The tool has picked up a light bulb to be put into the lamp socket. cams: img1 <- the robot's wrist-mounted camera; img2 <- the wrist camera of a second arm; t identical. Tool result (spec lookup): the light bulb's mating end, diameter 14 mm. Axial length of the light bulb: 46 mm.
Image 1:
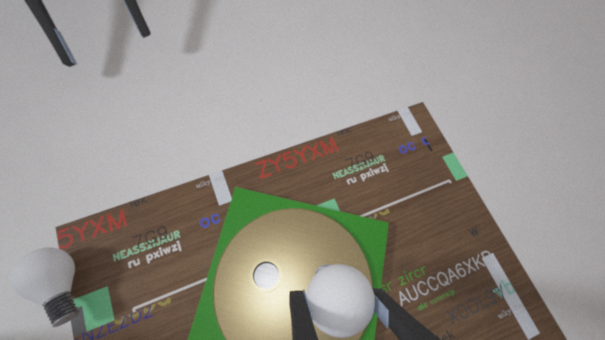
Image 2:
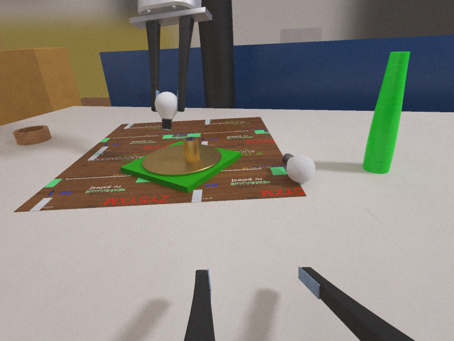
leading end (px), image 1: (326, 276)
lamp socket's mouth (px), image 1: (265, 274)
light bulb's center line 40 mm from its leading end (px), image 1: (344, 307)
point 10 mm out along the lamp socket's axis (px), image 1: (265, 273)
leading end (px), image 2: (166, 130)
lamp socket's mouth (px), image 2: (190, 138)
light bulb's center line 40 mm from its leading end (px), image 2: (167, 97)
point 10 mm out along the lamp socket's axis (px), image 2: (189, 130)
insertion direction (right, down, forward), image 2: [0.05, 0.90, 0.42]
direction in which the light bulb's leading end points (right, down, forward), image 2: [-0.04, 1.00, 0.09]
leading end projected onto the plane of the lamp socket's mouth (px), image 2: (167, 136)
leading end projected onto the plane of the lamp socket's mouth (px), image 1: (324, 277)

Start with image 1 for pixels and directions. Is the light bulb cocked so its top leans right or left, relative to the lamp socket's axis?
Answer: right

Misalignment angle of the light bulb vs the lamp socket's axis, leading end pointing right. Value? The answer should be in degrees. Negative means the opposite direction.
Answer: -2

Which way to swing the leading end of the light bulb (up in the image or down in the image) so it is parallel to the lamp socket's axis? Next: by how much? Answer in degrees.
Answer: down, 20°

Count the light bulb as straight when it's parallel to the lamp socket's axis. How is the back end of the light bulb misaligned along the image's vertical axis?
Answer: Tilted down

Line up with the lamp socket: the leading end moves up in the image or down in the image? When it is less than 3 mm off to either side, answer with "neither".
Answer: neither

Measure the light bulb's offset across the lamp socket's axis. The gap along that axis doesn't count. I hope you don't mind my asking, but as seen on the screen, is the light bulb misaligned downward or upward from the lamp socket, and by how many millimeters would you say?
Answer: Downward, 1.2 mm

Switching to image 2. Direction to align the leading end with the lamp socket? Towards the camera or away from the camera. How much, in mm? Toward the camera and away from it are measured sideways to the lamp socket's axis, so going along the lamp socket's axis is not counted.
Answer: towards, 18.5 mm

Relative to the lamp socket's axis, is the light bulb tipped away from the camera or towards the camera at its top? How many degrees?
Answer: away, 19°

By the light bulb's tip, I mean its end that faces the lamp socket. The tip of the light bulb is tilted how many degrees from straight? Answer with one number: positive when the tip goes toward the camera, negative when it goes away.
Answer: +19°
